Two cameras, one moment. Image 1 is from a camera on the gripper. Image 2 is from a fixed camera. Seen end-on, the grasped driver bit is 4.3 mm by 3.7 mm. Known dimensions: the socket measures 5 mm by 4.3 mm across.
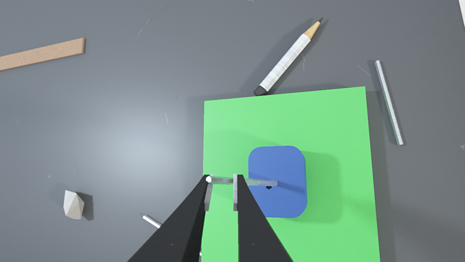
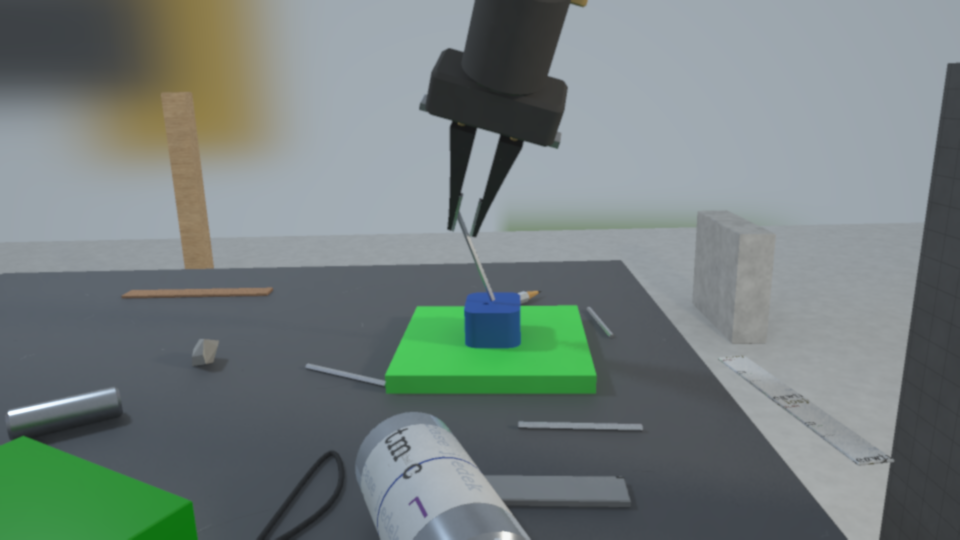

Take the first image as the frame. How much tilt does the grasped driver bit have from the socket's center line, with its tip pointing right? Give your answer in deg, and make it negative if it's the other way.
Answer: 20

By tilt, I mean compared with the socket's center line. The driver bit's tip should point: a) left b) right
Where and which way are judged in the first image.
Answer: a

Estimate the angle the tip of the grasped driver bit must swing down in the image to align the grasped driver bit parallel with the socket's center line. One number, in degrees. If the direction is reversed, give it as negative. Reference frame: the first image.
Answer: -1

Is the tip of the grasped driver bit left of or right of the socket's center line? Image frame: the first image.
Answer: Right

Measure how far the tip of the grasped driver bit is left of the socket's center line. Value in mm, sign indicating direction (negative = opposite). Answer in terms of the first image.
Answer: -5.2

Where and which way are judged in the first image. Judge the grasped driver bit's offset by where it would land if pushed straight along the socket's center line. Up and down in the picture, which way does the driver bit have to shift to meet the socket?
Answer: Down

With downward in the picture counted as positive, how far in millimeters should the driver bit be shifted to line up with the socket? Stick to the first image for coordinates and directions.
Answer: +2.0 mm

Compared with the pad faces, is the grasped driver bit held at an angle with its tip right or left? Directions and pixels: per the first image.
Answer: Right

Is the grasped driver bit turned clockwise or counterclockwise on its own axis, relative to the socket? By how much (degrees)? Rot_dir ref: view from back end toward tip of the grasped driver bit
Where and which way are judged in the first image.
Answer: Unclear from this view: probably between 8 degrees clockwise and 33 degrees counterclockwise. I'd look again from closer, or from another side.

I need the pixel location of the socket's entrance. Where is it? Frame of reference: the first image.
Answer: (268, 186)

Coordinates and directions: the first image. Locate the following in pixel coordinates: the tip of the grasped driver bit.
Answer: (275, 183)

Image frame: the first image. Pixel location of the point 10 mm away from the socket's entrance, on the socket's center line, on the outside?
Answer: (266, 186)

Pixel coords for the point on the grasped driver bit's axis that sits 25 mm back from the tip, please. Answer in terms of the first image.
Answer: (256, 182)

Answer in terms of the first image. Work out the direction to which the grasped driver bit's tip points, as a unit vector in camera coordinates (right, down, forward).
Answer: [0.61, 0.16, 0.78]

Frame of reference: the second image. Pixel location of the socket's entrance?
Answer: (485, 303)

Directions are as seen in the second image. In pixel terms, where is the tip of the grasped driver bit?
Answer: (492, 300)

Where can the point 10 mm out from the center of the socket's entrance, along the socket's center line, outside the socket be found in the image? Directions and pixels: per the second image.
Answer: (485, 290)

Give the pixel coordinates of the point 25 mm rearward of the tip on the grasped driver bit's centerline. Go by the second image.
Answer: (480, 270)

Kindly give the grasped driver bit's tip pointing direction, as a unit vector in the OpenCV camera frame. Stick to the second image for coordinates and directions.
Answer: [0.37, 0.91, 0.20]

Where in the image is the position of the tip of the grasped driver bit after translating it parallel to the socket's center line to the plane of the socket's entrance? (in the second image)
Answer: (492, 302)

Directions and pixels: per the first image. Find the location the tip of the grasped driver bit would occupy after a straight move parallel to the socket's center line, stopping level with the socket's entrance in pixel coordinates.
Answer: (275, 183)

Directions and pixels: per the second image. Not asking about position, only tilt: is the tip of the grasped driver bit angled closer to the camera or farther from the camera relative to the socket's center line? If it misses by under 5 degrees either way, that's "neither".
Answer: neither

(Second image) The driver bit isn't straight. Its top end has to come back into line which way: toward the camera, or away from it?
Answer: toward
